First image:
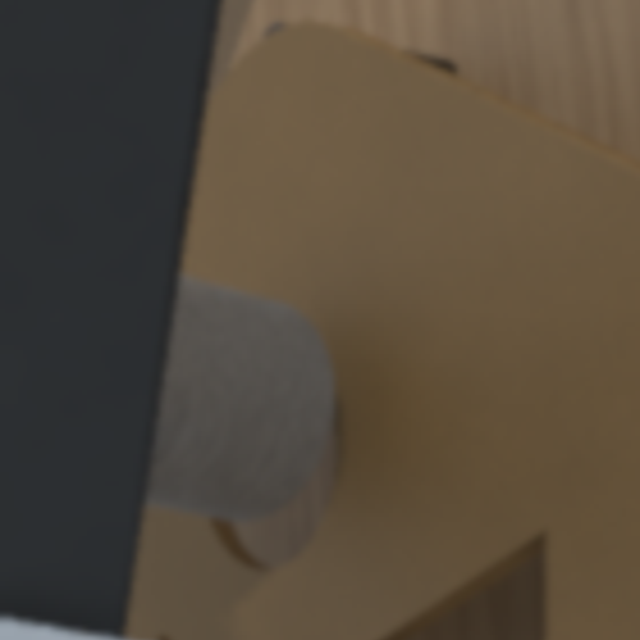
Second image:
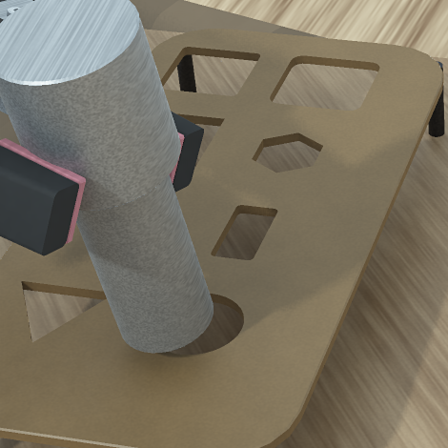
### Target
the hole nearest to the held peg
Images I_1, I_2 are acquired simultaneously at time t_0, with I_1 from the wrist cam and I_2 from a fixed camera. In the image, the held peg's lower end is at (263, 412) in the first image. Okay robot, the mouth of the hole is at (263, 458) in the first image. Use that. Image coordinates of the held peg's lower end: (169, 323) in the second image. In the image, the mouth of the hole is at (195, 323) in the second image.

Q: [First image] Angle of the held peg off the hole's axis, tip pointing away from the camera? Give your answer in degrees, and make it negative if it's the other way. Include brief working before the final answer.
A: If it were straight, the held peg would be seen about 55° from end-on
It's seen about 47° from end-on
Its rear end leans 55 - 47 = 8° towards the camera, so its tip points away from the camera
Answer: 8
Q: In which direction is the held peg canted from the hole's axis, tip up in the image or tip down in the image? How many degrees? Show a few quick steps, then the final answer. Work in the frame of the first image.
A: Tip at (263, 412)
10 mm back along its center line: (186, 395)
If it were straight, that would be at (176, 403)
The difference has a component of 8.8 px up in the image
At about 10.27 px/mm, that's 8.8 / 10.27 = 0.9 mm
Its rear end leans asin(0.9 / 10) = 5° that way, so its tip points down in the image
Answer: down, 5 degrees
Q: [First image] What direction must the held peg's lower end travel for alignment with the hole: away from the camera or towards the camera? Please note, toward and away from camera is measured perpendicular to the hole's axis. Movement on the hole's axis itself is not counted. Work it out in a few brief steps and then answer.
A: The first image: tip at (263, 412), hole at (263, 458)
The second image: tip at (169, 323), hole at (195, 323)
Let g be the gap along the axis, d the offset away from the first image's camera, and s the offset downward in the first image
s ≈ -4.6 mm
In the first image it looks 0.4 mm out along the axis: 0.81 g + 0.58 d + 0.01 s = 0.4
In the second image it looks -6.1 mm across the axis (right is positive): 1.0 d - 0.02 s = -6.1
Solving: g = 5.0 mm, d = -6.2 mm
Answer: away
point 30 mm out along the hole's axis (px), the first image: (5, 432)
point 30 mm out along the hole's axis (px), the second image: (180, 221)
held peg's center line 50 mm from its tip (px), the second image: (109, 163)
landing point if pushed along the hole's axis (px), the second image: (171, 339)
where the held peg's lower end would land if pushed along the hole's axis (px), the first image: (304, 417)
